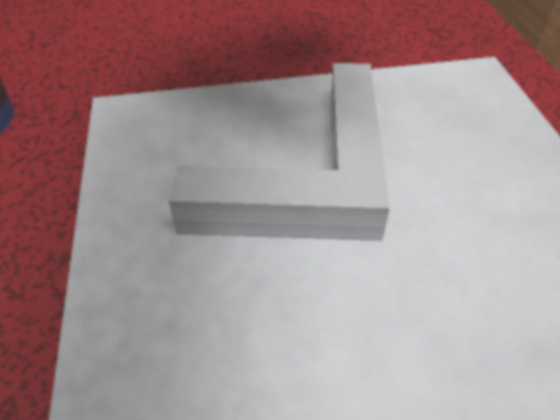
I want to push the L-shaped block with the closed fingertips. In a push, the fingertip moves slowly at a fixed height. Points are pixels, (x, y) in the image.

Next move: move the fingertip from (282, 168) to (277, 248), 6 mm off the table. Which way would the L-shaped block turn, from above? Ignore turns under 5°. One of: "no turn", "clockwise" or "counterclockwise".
counterclockwise
